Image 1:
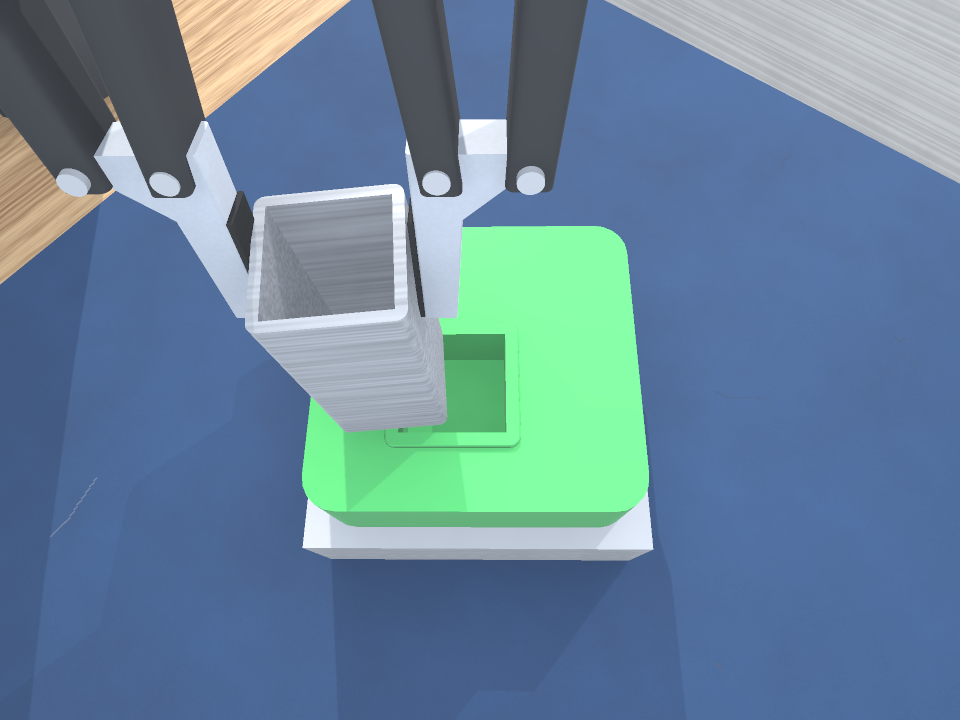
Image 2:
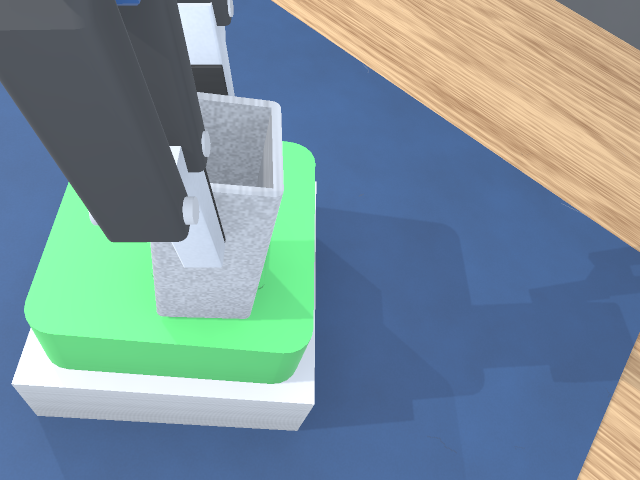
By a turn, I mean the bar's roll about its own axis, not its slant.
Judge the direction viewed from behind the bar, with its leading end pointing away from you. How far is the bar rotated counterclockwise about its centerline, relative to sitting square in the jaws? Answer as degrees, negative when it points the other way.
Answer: 4
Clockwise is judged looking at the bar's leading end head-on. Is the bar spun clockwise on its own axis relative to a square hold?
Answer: yes
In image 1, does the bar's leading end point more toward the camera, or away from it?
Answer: away
